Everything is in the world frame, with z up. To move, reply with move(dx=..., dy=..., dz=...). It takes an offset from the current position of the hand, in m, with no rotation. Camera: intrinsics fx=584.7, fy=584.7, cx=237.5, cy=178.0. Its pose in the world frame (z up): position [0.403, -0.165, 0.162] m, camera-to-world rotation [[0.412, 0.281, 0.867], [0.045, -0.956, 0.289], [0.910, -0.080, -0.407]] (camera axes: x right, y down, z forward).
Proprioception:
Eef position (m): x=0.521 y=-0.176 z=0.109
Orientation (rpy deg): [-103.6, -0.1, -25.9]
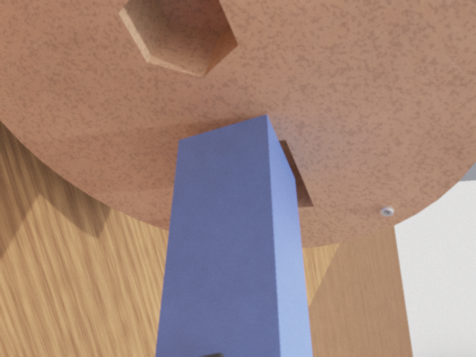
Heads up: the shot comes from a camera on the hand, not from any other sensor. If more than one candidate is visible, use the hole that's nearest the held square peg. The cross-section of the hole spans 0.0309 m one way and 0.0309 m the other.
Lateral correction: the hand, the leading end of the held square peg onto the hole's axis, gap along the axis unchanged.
move(dx=0.011, dy=-0.005, dz=0.000)
